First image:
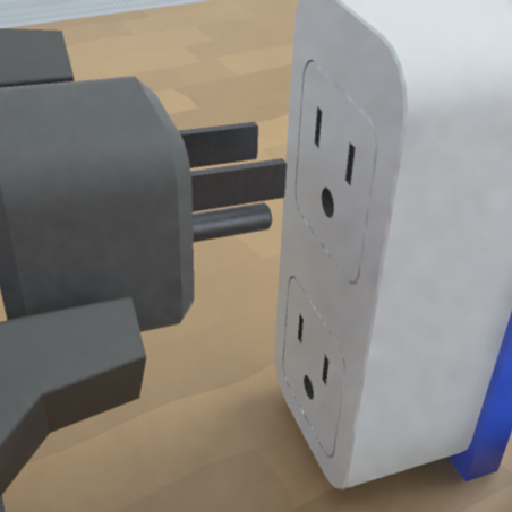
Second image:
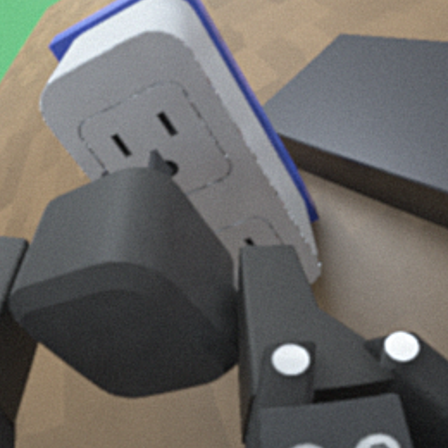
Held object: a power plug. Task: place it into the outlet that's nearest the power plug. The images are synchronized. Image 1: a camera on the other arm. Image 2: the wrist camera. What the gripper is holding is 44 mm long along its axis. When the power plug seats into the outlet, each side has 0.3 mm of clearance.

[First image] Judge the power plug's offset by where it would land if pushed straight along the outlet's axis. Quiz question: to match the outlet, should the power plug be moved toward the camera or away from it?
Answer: Toward it
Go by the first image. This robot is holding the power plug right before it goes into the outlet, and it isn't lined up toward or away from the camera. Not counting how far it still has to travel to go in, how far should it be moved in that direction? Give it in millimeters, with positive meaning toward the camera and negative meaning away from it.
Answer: +3.0 mm
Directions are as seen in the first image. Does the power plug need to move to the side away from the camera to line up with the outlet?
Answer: No
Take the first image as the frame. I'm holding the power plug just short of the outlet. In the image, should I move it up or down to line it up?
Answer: up
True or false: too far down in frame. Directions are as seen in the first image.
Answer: True
